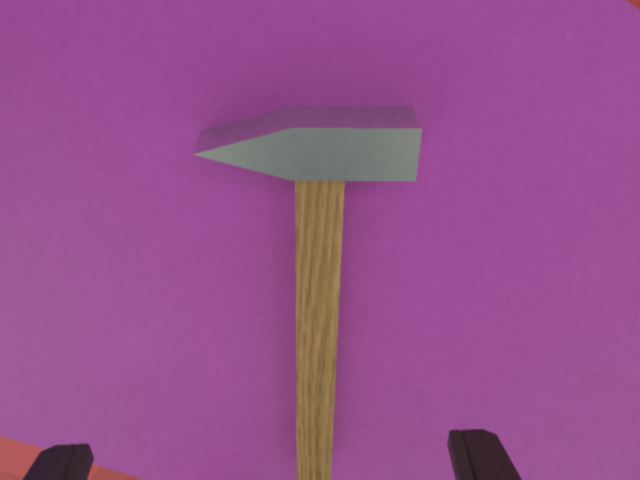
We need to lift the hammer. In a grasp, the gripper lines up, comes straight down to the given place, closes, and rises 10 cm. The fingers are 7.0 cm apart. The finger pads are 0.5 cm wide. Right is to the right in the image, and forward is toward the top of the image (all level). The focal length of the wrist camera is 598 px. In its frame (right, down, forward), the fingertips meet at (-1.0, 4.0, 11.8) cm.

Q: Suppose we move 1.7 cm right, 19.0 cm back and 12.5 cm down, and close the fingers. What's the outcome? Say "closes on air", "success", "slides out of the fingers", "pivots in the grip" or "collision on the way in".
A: pivots in the grip
